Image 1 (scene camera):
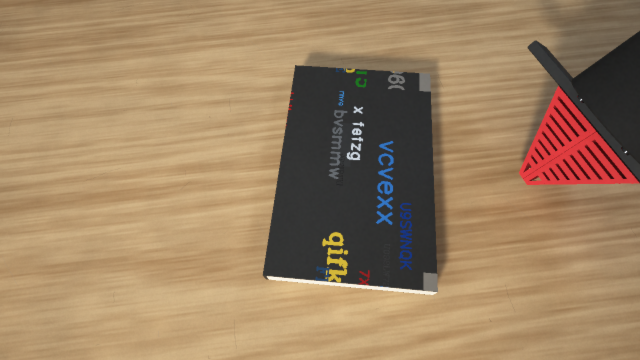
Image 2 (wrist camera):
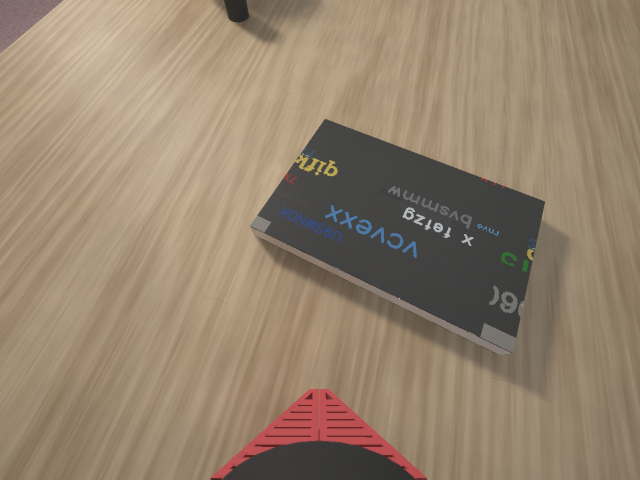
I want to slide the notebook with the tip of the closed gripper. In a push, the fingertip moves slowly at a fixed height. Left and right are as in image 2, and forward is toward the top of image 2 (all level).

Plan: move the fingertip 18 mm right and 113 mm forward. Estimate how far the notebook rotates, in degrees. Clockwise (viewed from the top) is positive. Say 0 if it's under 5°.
29

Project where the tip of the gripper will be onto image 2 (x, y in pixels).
(346, 194)

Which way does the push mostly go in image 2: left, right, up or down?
up

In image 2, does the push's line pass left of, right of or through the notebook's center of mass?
Left of it
